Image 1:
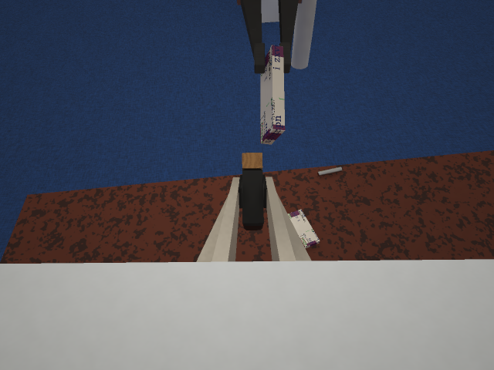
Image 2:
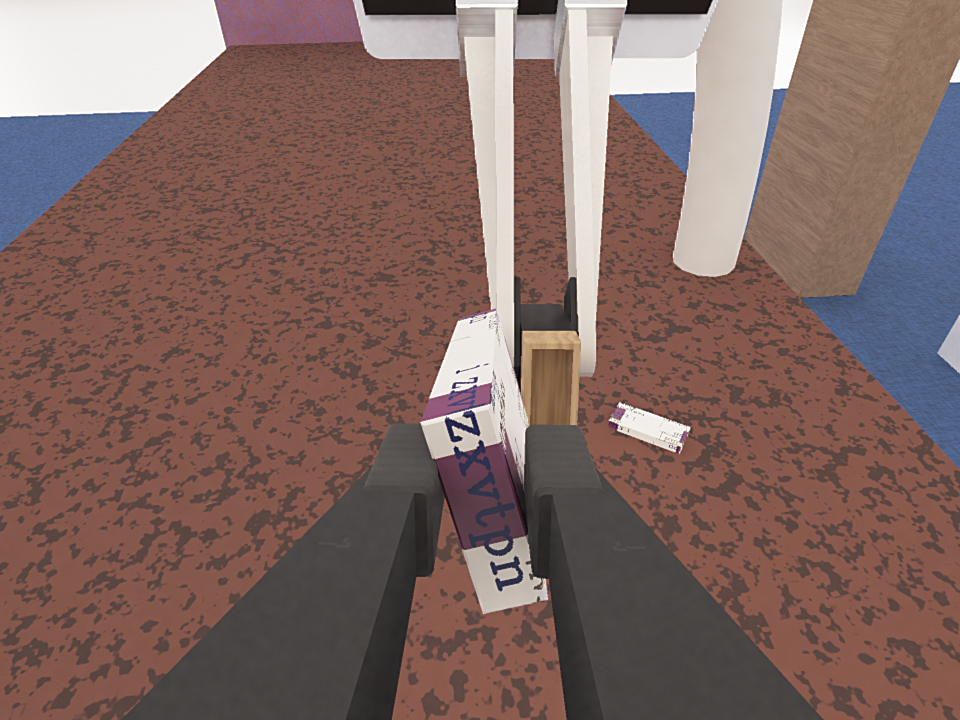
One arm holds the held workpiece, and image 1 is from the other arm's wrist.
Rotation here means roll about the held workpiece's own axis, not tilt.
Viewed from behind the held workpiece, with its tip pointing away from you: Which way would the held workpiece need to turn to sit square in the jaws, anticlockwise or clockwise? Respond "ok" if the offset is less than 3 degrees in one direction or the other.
Clockwise
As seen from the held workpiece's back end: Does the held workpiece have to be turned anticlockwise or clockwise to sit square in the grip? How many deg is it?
16 degrees clockwise
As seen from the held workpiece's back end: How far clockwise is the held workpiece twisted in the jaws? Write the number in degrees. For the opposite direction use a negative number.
-16
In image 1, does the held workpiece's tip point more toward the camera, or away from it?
Toward
